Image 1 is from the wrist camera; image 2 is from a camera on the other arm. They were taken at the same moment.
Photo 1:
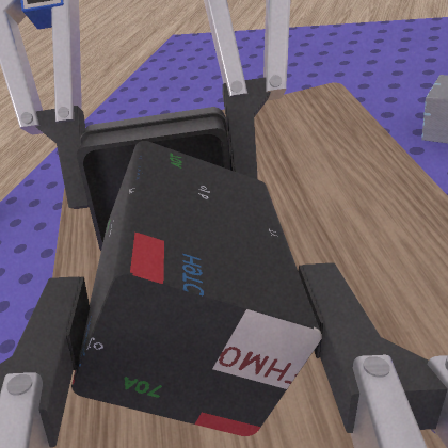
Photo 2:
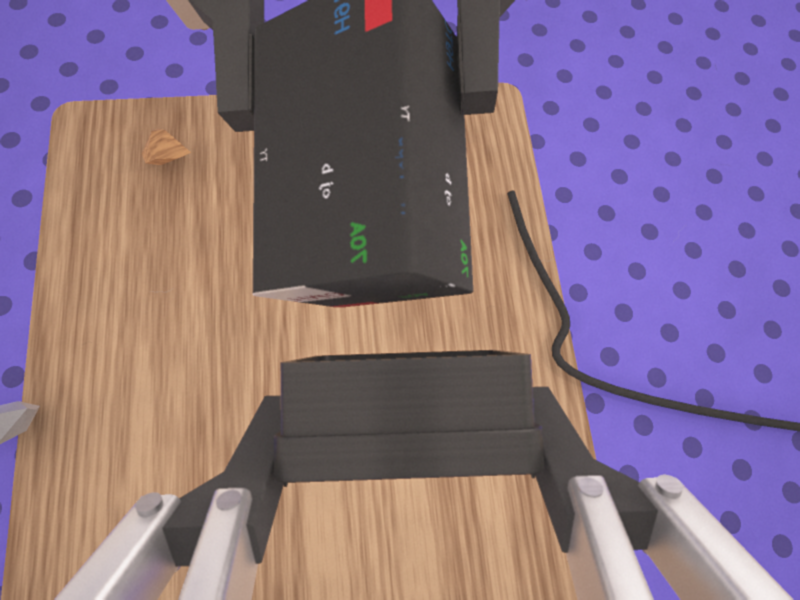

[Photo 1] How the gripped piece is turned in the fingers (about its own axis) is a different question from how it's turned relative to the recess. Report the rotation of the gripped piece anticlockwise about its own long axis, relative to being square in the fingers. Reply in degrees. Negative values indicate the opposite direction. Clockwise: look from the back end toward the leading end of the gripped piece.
-24

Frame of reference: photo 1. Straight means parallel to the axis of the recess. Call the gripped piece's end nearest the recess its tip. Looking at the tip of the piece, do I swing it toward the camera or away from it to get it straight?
Away

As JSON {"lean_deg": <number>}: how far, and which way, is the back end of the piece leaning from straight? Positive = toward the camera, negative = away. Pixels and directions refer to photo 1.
{"lean_deg": -3}

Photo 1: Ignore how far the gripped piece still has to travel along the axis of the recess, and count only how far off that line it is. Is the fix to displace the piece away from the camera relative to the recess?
Yes

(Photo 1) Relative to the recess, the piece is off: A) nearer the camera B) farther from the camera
A

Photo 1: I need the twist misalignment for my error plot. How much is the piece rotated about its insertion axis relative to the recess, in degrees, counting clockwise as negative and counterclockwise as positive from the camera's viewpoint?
-29°
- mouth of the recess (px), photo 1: (159, 195)
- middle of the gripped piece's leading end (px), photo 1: (185, 207)
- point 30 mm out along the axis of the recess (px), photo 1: (156, 233)
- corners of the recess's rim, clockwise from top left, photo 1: (79, 152), (221, 132), (233, 235), (104, 251)
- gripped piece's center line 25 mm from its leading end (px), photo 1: (187, 248)
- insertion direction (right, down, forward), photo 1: [0.00, -0.45, 0.89]
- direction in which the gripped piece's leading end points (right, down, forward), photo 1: [-0.01, -0.49, 0.87]
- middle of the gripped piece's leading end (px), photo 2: (366, 294)
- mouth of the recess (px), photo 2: (405, 355)
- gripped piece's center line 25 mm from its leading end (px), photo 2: (364, 200)
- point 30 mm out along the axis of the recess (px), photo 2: (401, 239)
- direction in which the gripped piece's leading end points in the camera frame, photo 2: [0.03, 0.99, -0.13]
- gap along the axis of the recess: 15.8 mm
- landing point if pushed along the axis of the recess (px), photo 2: (368, 356)
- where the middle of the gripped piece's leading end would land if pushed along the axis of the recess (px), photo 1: (184, 189)

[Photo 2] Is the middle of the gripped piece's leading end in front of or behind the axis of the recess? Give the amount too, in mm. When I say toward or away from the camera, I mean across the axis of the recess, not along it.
0.6 mm in front

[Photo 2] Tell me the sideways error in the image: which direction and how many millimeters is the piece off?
Left, 9.5 mm

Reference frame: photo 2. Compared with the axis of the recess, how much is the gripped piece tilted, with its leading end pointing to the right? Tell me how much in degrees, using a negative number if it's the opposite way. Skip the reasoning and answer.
0

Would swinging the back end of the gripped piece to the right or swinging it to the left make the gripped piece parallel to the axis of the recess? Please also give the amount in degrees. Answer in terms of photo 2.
0°
